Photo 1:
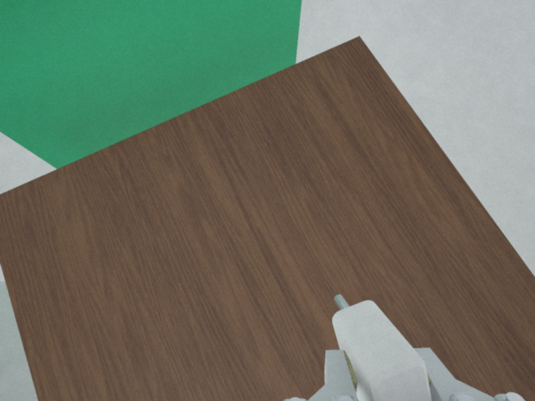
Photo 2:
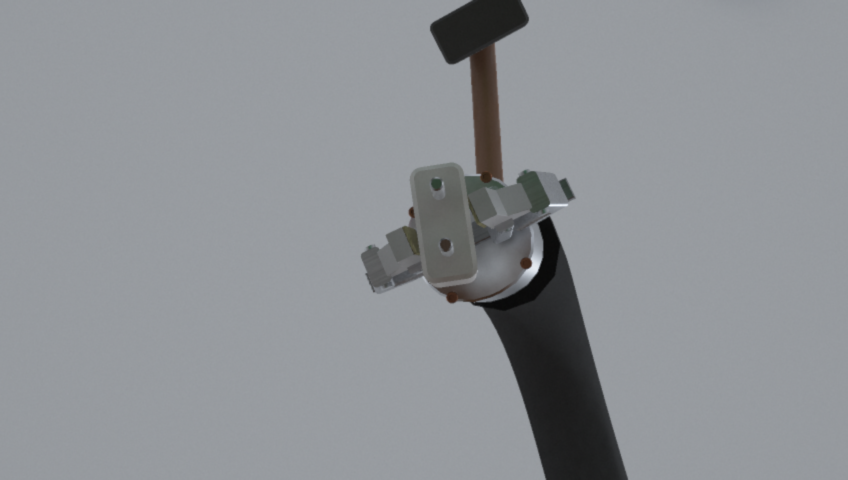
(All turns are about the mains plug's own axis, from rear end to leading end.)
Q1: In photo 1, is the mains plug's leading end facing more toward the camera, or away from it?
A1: away
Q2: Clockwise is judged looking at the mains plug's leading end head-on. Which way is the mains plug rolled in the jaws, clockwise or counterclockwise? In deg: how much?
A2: clockwise, 16°
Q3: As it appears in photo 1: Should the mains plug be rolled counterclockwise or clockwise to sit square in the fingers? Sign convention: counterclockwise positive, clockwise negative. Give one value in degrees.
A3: -16
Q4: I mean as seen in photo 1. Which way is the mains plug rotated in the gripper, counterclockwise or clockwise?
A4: counterclockwise
